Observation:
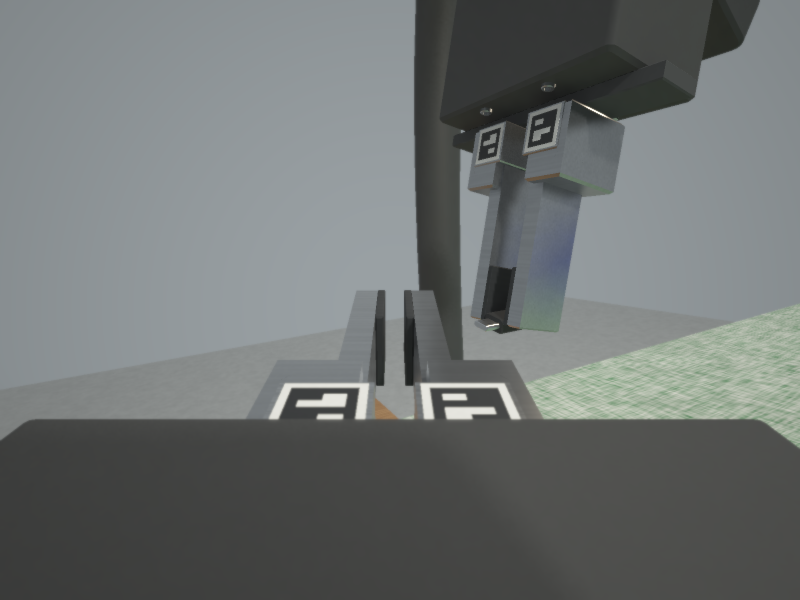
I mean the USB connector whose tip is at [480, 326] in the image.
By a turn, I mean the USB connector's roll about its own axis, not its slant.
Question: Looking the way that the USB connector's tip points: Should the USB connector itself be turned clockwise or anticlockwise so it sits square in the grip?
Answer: clockwise
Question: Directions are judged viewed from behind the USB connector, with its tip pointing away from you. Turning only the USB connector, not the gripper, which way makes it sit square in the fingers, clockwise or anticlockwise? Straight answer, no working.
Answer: clockwise
